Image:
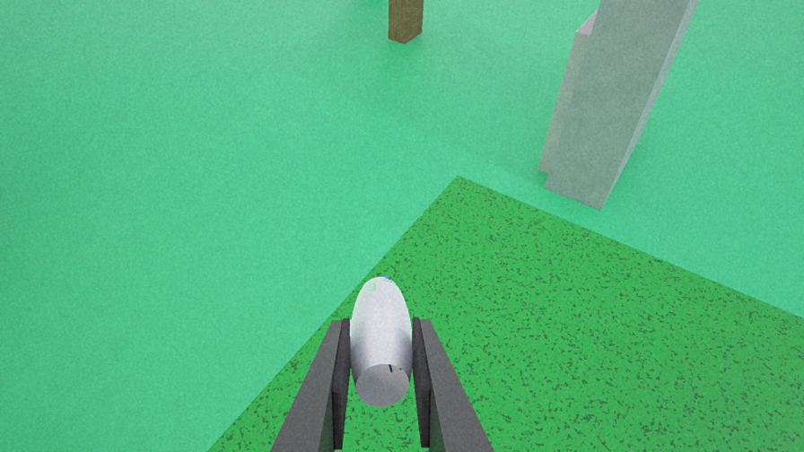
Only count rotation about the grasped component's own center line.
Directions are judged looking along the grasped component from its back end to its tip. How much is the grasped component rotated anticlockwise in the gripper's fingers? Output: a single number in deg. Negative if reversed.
14
